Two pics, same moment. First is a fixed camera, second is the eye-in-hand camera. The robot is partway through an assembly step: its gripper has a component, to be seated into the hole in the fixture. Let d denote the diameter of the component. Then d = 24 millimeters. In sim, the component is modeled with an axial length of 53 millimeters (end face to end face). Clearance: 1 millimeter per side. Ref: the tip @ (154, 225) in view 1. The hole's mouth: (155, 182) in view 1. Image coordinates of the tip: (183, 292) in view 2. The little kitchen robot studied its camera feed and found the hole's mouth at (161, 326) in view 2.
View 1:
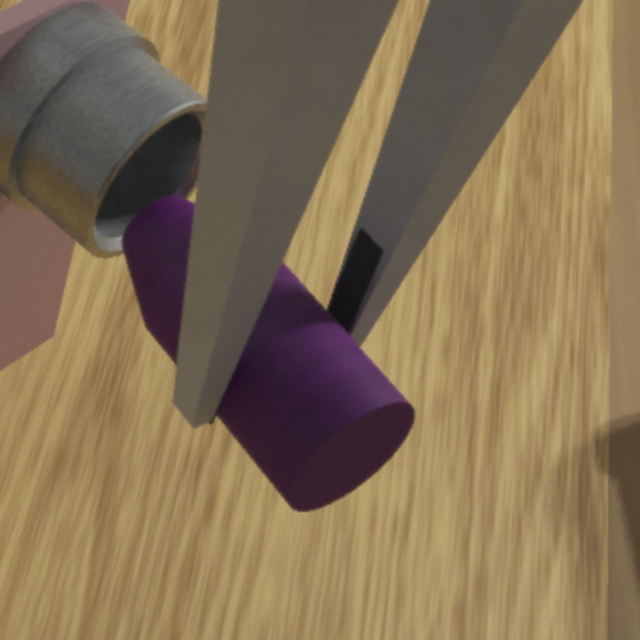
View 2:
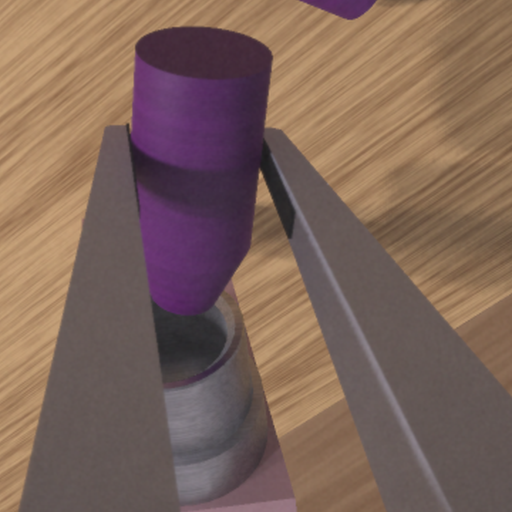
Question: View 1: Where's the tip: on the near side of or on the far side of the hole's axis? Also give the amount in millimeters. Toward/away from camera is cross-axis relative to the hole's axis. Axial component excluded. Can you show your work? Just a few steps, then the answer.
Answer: View 1: tip at (154, 225), hole at (155, 182)
View 2: tip at (183, 292), hole at (161, 326)
Let g be the gap along the axis, d the offset away from view 1's camera, and s the offset downward in view 1
s ≈ 5.8 mm
In view 1 it looks 4.4 mm out along the axis: 0.92 g + 0.4 d = 4.4
In view 2 it looks 5.6 mm across the axis (right is positive): -0.64 d + 0.77 s = 5.6
Solving: g = 5.6 mm, d = -1.8 mm
=> near side, 1.8 mm

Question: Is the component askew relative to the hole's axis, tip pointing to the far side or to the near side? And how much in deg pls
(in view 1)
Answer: far side, 7 degrees

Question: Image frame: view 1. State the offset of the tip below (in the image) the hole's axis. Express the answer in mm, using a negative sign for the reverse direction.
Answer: 5.8

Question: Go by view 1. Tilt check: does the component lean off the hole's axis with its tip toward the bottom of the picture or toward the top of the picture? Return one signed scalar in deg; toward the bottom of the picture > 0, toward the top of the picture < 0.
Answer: -9
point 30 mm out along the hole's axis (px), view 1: (287, 288)
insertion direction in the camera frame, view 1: [-0.68, -0.57, 0.47]
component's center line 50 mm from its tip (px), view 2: (201, 66)
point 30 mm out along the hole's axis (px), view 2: (138, 203)
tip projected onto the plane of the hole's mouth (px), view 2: (186, 313)
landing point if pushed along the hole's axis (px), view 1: (130, 205)

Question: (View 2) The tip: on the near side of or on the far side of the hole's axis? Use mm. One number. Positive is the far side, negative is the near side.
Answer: 2.5

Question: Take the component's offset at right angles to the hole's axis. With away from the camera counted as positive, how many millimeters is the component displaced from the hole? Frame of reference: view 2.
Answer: 2.5 mm
